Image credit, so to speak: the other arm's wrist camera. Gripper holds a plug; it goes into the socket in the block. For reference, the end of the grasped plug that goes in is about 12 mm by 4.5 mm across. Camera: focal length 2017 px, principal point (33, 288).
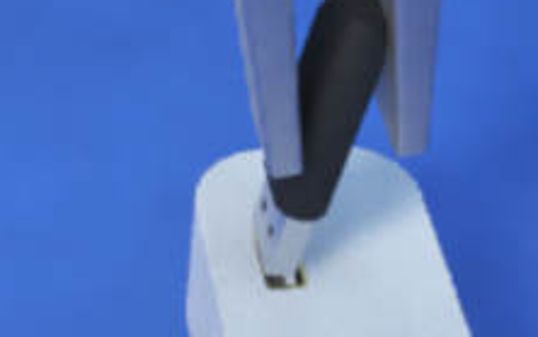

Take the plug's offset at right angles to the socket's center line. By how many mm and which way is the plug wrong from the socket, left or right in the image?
1.3 mm left
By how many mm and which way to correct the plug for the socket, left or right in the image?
1.3 mm right
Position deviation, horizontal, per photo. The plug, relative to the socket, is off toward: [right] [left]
Left
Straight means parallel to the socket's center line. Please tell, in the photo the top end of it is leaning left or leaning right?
right
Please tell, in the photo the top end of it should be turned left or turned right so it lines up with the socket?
left
